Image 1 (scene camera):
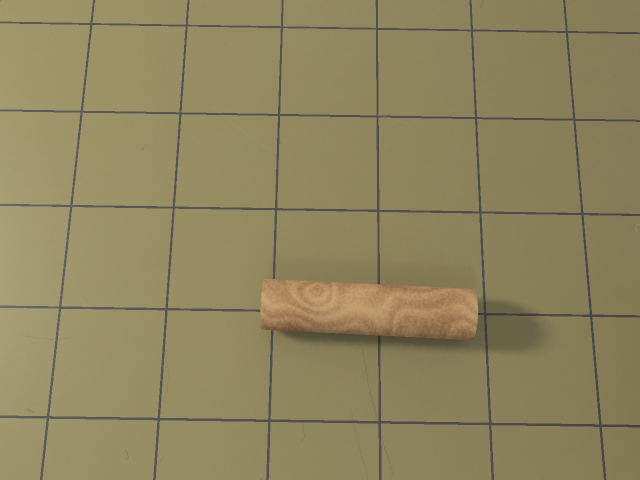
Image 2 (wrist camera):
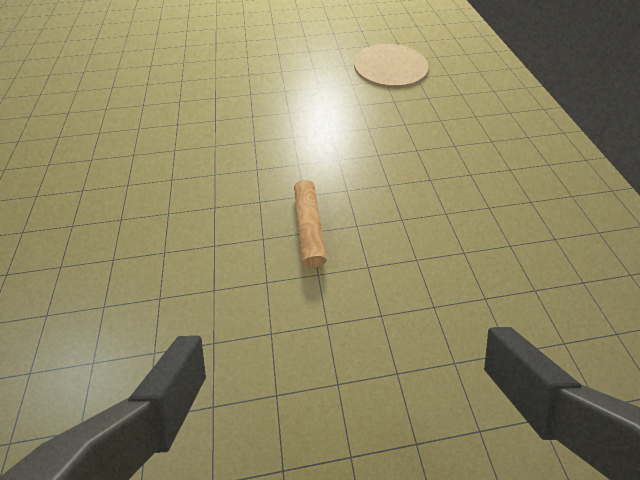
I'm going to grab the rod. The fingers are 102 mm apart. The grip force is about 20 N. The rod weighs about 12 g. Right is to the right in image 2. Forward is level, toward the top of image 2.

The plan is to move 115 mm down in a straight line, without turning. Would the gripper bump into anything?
Yes.
